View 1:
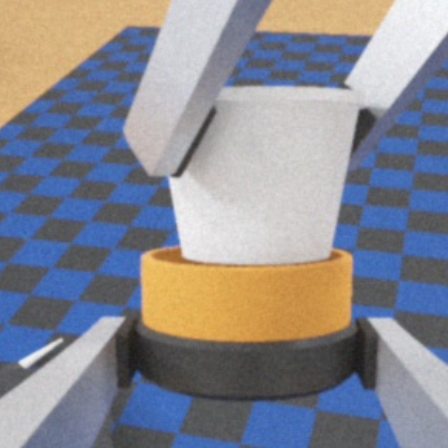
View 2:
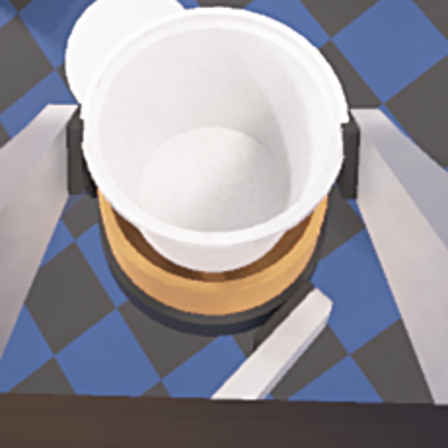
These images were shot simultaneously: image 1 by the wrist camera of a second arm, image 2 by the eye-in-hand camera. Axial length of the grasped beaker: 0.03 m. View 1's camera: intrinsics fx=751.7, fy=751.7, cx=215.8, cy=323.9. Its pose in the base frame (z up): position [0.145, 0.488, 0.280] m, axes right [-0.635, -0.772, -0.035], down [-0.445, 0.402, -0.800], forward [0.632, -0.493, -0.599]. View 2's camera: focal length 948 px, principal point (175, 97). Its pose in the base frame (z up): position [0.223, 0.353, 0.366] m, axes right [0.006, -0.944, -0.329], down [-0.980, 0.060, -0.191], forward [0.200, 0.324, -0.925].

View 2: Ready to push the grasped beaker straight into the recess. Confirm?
Yes. It's lined up and straight, so push it straight in.
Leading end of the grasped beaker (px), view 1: (256, 254)
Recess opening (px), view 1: (246, 254)
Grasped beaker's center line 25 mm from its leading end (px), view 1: (256, 123)
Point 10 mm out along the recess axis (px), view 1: (246, 203)
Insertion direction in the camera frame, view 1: [0.00, 0.98, 0.21]
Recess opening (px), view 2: (212, 181)
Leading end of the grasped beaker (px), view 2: (212, 195)
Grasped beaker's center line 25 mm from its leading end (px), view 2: (213, 132)
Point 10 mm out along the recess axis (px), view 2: (213, 157)
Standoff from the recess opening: 0.2 mm
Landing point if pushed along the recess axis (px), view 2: (212, 195)
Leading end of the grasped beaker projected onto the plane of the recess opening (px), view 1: (256, 255)
